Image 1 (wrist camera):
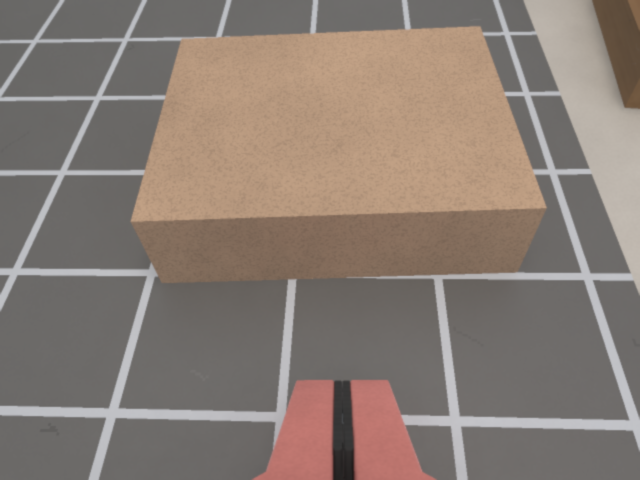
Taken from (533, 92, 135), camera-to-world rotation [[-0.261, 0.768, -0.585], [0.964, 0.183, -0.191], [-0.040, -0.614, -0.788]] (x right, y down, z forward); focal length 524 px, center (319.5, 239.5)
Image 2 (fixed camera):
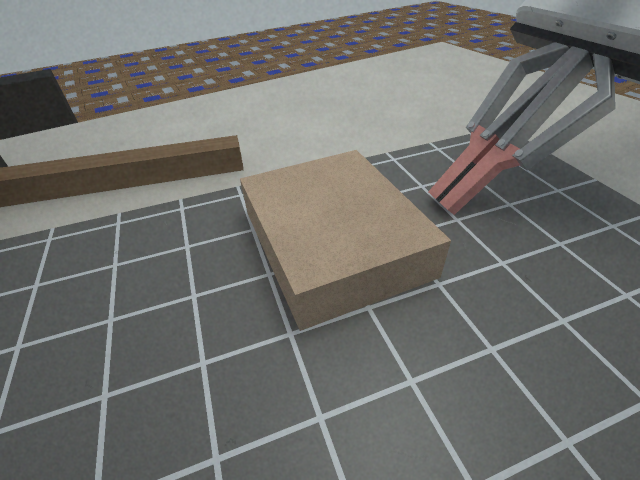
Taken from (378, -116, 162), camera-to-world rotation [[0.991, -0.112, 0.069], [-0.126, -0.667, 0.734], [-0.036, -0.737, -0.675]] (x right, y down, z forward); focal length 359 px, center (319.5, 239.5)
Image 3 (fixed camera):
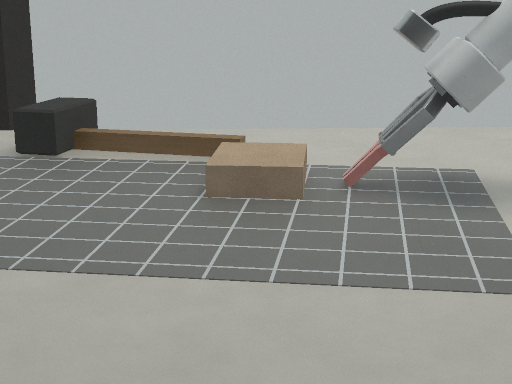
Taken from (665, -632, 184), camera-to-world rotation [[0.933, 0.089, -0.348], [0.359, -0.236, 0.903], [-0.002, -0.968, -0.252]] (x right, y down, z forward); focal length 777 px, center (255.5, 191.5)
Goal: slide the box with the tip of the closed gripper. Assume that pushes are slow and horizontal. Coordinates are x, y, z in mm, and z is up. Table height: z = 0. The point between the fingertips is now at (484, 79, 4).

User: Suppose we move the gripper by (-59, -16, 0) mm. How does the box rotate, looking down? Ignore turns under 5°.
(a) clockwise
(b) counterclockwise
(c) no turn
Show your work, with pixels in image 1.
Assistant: The push goes from (342, 399) to (338, 216).
In image 1, it goes mostly up.
The center of mass is at (333, 144). Projected to the push's height, it's at (334, 167).
The push's line passes through the center of mass.
Pushing up, through the center of mass, slides it with almost no turn.
Answer: c
